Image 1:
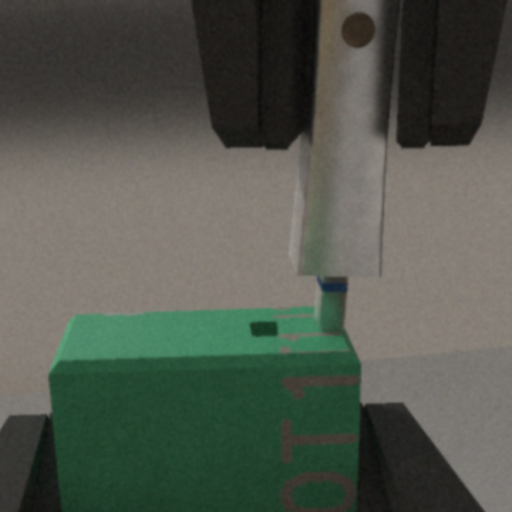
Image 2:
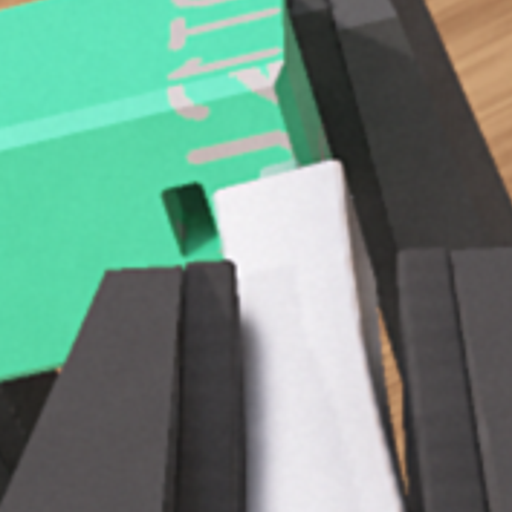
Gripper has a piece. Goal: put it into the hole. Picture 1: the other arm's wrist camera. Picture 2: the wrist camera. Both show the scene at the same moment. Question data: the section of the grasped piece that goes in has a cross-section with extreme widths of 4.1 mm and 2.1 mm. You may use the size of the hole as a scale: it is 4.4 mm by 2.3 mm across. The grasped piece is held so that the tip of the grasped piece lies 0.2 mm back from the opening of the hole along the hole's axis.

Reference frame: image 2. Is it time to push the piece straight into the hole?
No. Swing the piece's back end 3° left, pivoting on its tip. Shift the piece 5.1 mm left and 1.7 mm away from the camera. Then slide it straight in.

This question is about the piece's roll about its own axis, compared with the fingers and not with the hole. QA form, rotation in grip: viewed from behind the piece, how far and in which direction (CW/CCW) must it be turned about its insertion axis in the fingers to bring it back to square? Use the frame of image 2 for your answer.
12° CW

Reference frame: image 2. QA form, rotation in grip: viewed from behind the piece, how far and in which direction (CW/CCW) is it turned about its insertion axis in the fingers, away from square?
12° CCW
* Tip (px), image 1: [328, 323]
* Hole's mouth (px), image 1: [264, 328]
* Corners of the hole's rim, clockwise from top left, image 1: [249, 322], [276, 321], [280, 336], [251, 336]
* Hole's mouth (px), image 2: [191, 220]
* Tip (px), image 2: [289, 195]
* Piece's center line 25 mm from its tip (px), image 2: [329, 476]
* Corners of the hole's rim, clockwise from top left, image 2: [158, 190], [201, 180], [224, 250], [182, 259]
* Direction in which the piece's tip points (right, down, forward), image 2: [-0.10, -0.59, 0.80]
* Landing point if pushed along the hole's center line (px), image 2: [289, 193]
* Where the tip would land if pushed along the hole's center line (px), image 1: [328, 325]

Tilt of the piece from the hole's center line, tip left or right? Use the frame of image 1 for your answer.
Left
